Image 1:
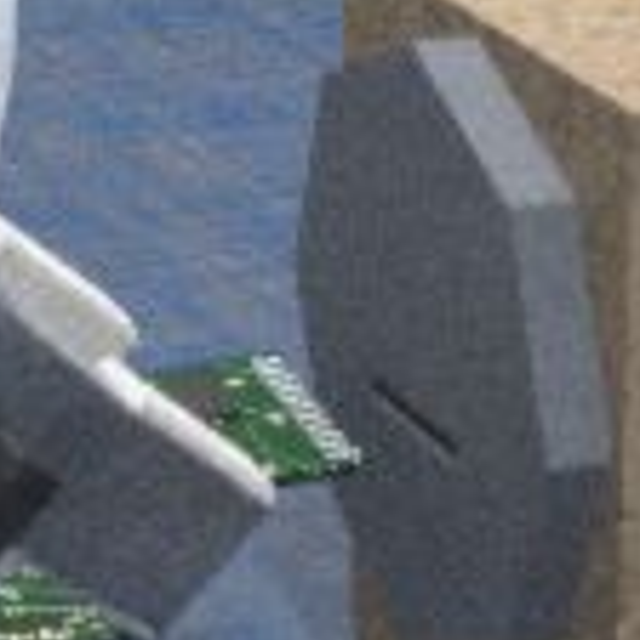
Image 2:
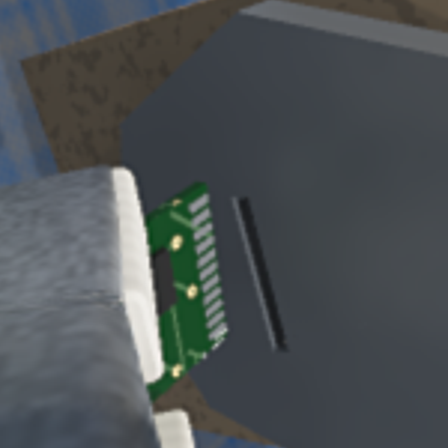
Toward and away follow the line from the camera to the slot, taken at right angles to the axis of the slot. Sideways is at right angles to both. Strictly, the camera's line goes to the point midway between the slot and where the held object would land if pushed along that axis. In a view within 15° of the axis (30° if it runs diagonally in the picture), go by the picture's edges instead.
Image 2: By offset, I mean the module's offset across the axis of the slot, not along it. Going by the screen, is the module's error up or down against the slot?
The error is up on the screen.
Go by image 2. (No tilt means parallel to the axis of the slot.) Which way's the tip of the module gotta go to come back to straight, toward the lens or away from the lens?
Away
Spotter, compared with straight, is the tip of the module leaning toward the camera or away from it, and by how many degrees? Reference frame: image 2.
Toward the camera, 3°
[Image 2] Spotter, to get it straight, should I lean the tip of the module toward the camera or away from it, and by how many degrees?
Away from the camera, 3°
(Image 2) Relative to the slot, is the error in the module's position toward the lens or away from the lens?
Toward the lens
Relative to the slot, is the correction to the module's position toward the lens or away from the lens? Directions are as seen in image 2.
Away from the lens
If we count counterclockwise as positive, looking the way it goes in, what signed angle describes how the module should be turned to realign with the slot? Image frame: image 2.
13°
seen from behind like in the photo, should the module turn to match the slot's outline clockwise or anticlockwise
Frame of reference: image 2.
anticlockwise
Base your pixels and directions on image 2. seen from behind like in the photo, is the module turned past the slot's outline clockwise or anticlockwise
clockwise
